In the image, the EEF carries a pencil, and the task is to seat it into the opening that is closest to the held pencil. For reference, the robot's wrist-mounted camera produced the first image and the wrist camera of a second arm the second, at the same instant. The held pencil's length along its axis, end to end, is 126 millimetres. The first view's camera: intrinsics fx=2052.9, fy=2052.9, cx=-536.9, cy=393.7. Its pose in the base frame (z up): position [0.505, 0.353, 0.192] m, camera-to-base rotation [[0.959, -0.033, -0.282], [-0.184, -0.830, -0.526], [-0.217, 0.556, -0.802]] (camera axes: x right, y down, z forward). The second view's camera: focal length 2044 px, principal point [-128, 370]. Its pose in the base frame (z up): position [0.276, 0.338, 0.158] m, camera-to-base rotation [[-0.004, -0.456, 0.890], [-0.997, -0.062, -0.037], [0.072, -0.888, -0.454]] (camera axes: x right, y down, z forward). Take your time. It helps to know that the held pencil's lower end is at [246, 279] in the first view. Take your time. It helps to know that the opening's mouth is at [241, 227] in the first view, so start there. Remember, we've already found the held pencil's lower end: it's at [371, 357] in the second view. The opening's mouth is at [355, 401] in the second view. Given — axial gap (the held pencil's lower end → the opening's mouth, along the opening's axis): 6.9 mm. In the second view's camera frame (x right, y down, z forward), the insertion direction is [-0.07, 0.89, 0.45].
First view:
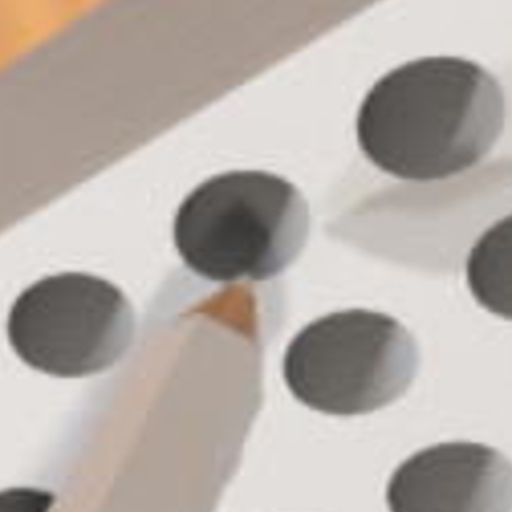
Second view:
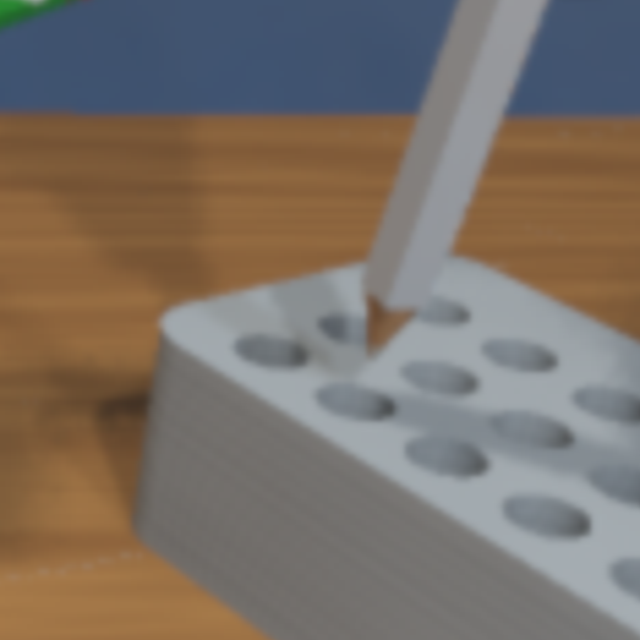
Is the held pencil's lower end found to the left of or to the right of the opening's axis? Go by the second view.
Right
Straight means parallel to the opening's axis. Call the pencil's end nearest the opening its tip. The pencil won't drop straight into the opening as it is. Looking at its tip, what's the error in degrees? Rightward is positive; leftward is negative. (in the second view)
-6°
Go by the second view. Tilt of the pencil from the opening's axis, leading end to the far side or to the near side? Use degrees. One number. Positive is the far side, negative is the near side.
17
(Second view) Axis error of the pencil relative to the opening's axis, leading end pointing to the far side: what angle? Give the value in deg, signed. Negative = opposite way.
17
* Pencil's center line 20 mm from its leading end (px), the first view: [177, 418]
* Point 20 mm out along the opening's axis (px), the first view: [264, 358]
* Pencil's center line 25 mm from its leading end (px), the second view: [423, 216]
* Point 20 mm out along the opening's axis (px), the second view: [382, 266]
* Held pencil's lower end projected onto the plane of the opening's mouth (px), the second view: [361, 402]
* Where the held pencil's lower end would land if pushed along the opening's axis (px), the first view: [238, 236]
